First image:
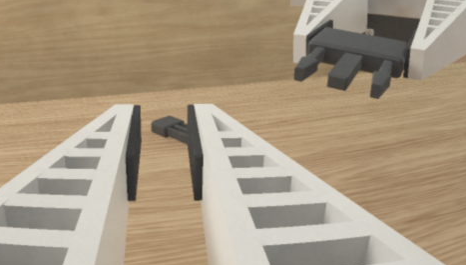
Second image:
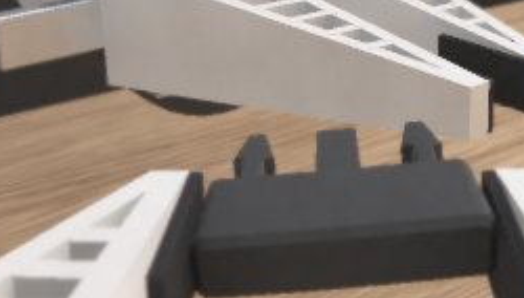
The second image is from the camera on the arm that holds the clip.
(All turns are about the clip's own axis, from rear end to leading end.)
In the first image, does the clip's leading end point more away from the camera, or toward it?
toward

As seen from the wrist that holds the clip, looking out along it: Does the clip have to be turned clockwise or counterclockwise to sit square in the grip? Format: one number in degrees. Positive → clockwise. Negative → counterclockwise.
4

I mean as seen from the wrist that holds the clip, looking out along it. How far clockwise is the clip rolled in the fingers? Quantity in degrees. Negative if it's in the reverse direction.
-4

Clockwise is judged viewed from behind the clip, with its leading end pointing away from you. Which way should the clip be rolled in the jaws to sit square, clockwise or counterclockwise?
clockwise
